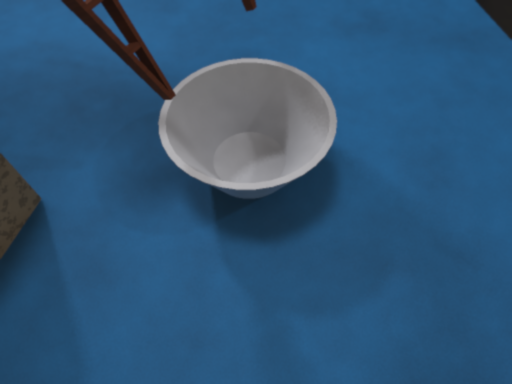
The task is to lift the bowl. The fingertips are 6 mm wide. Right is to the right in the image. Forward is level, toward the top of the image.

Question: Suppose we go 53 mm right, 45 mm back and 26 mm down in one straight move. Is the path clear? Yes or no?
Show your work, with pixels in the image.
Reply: Path of the gripper's tip: (214, 49) to (314, 145)
Height above the table: 54 mm to 27 mm
After 58 mm, a finger hits the bowl at (258, 183).
Answer: No
